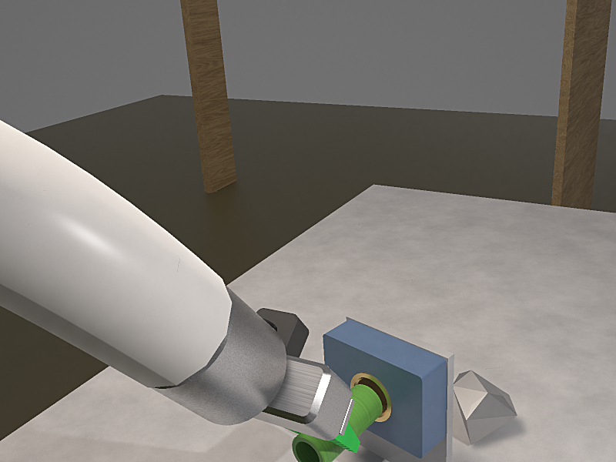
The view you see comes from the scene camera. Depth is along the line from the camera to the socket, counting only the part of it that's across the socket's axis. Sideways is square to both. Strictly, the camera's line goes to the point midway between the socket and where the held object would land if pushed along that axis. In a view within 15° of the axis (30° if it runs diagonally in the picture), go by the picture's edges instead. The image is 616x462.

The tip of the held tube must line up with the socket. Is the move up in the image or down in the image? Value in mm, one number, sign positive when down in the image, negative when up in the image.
-0.7

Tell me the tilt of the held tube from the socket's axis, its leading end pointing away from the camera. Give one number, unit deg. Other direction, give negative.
4

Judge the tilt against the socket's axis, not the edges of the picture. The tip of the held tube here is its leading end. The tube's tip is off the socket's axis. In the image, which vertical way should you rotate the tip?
Down

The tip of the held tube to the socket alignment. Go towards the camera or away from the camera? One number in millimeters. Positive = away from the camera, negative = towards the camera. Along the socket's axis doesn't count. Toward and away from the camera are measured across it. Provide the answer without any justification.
-1.1

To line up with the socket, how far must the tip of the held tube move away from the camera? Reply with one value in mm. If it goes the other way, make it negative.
-1.1
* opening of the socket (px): (370, 397)
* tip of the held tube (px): (366, 401)
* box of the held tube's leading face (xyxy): [350, 384, 382, 418]
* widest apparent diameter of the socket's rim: 40 px
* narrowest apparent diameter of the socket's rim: 24 px
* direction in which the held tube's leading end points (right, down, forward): [0.62, -0.33, 0.72]
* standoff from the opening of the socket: 5.3 mm
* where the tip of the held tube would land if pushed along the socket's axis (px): (370, 398)
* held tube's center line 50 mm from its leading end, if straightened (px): (327, 430)
